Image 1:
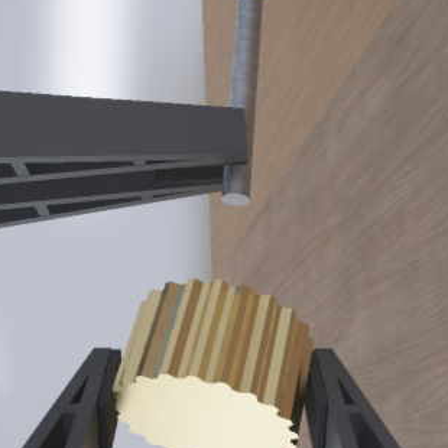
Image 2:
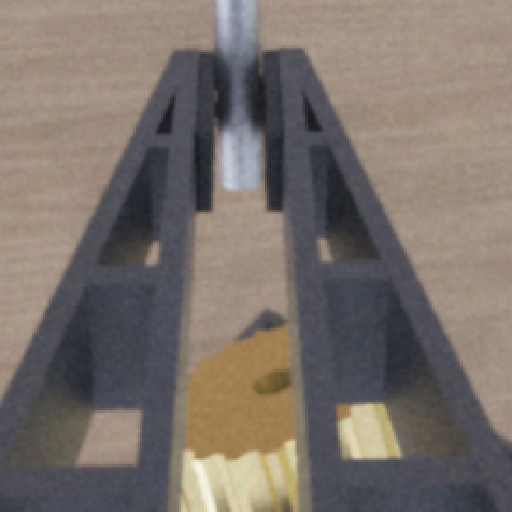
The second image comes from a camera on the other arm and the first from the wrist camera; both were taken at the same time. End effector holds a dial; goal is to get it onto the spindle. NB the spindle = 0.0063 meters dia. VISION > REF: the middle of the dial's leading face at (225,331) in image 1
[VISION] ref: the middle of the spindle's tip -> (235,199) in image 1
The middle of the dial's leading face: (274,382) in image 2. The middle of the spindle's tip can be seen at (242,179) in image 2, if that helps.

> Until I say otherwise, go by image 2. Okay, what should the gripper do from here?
Swing the dial's rear end 15° to the left and 9° away from the viewer, pivoting on its leading end. Shift the dial 3.6 mm to the left. Then slide it straight on.
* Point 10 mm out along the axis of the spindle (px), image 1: (232,241)
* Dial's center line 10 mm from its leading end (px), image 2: (294,447)
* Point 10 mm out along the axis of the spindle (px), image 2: (244,246)
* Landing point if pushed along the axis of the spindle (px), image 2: (268,177)
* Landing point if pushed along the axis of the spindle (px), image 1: (235,192)
